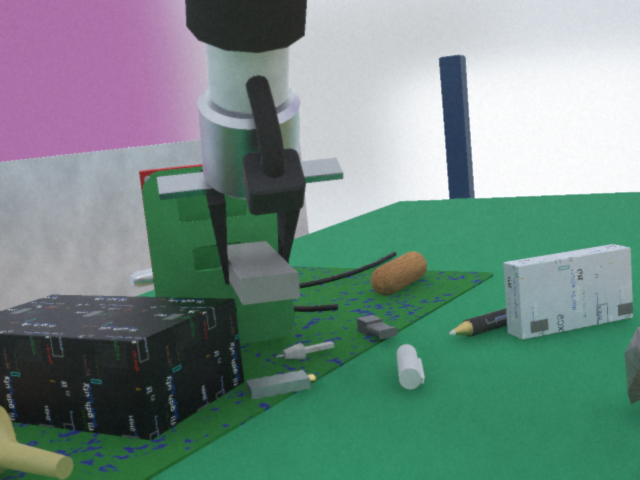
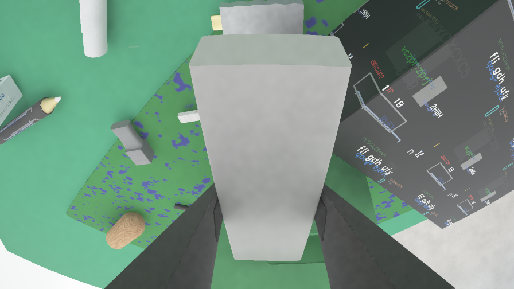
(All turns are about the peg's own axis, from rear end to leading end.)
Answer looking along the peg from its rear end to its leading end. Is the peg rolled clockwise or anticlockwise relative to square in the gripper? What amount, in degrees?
2° clockwise
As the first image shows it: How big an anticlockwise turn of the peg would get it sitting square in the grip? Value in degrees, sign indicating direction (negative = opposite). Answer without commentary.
2
